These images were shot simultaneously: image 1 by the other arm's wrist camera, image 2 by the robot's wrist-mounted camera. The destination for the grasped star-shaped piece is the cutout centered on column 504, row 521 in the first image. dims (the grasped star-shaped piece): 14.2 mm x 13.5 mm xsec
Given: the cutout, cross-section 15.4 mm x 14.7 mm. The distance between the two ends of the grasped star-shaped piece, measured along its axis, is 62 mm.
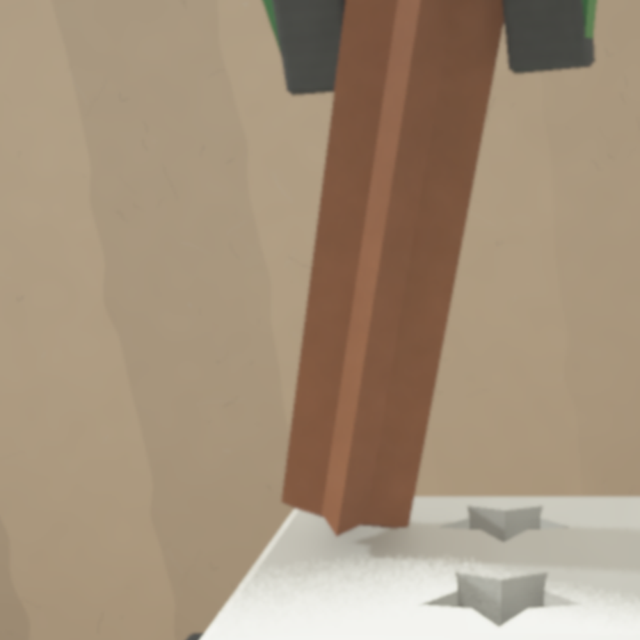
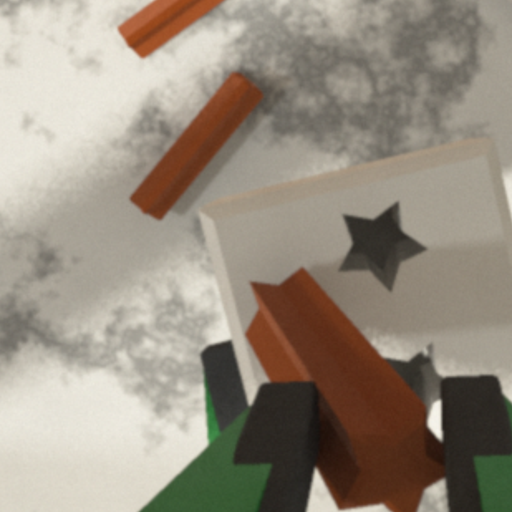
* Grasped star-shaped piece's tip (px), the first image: (347, 511)
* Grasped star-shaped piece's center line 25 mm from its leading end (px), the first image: (381, 299)
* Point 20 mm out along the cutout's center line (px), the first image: (503, 352)
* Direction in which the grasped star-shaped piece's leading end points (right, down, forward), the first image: [-0.21, 0.88, 0.42]
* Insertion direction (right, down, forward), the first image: [0.00, 0.97, 0.26]
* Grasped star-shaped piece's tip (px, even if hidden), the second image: (283, 307)
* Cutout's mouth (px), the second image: (379, 245)
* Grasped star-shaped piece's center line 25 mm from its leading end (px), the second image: (319, 358)
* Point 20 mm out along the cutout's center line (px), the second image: (386, 260)
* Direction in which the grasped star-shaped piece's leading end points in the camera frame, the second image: [-0.33, -0.22, 0.92]
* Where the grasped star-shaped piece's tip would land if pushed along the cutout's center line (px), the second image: (284, 304)
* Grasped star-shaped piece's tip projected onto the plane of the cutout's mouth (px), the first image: (348, 535)

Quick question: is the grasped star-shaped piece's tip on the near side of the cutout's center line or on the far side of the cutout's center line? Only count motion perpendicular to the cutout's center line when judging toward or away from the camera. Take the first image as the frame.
Near side

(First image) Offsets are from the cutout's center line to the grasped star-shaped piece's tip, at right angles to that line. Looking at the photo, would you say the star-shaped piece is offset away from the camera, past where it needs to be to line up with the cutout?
No

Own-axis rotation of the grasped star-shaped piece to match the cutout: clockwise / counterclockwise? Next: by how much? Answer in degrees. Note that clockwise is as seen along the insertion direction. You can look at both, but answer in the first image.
1° counterclockwise

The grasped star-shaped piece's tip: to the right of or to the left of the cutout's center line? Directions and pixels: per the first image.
Left

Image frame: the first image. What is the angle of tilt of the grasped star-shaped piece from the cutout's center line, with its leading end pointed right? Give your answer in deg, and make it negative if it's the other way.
-11

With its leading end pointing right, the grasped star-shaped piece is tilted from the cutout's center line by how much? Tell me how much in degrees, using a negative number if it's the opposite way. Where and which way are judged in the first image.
-11

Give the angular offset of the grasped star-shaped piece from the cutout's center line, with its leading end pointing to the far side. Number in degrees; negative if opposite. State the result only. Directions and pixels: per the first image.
12

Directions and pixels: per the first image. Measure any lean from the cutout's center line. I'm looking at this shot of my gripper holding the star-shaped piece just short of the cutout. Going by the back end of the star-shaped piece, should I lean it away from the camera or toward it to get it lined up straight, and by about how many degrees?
Away from the camera, 12°

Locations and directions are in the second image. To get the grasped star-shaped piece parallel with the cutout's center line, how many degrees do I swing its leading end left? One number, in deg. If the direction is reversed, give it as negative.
-14
